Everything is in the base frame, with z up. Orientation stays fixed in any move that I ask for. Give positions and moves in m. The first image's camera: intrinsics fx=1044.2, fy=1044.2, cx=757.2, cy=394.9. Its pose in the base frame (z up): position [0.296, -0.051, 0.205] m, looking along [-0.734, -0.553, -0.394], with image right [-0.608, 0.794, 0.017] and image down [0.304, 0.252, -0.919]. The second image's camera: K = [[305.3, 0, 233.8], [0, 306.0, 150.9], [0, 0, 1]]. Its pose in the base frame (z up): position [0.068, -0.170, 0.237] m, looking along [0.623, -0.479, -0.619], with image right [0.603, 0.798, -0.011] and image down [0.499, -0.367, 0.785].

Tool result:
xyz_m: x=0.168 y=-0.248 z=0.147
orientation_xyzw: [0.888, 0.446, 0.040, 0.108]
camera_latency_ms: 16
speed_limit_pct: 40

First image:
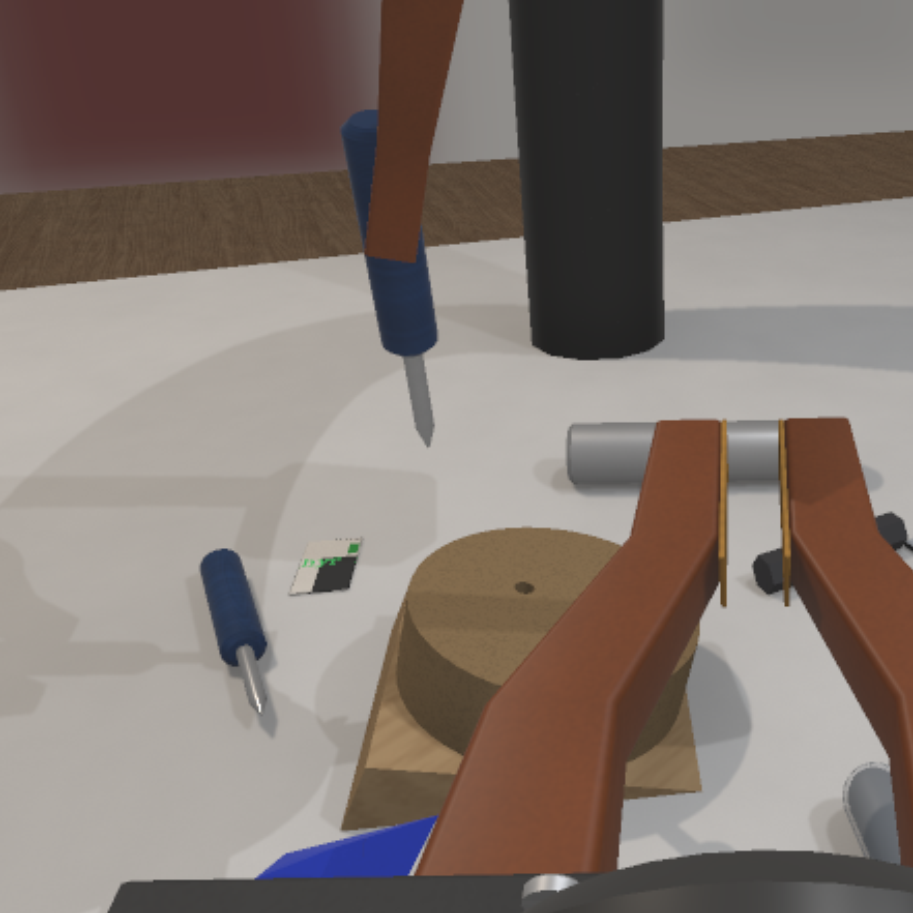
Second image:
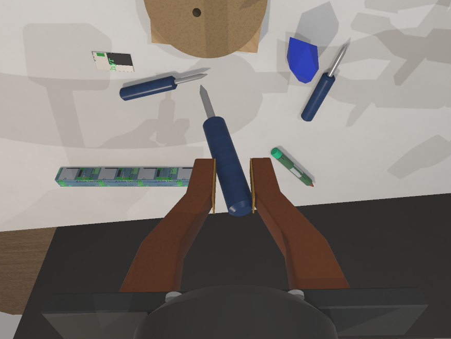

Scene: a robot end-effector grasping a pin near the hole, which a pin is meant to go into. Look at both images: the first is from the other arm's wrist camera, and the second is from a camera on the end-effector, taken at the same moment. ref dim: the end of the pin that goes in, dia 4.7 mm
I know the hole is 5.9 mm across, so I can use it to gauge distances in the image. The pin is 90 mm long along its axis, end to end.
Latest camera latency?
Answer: 16 ms
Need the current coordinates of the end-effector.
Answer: x=0.168 y=-0.248 z=0.147
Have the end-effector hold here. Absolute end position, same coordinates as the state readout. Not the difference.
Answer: x=0.168 y=-0.248 z=0.147
